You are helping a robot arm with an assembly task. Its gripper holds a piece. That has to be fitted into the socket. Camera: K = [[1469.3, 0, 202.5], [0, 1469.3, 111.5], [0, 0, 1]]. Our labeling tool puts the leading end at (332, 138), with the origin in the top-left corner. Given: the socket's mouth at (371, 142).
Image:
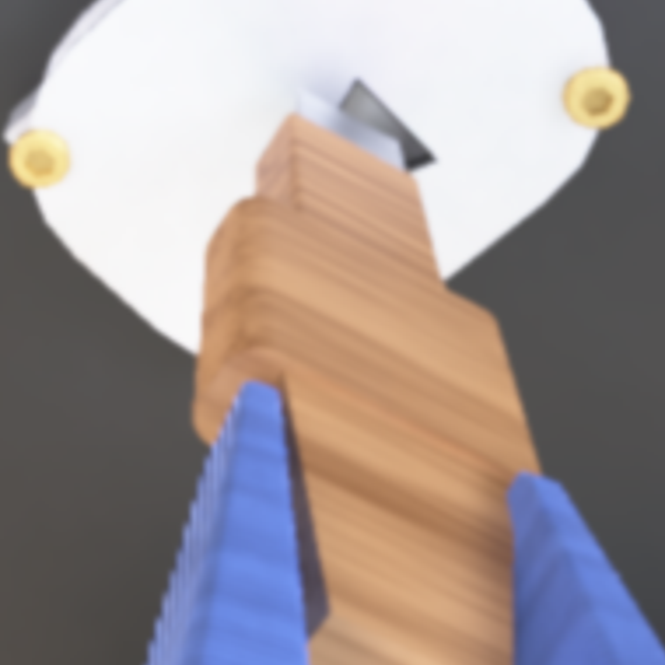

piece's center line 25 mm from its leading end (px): (349, 272)
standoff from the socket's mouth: 4.0 mm
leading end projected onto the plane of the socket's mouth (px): (329, 121)

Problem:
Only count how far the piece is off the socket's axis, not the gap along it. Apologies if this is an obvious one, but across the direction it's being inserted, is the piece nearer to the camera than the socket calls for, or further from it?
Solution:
nearer

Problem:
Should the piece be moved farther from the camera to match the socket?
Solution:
Yes

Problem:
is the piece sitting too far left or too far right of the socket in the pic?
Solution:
too far left

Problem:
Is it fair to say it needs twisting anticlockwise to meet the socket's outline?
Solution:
No

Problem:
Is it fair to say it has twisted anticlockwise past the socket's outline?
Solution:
Yes
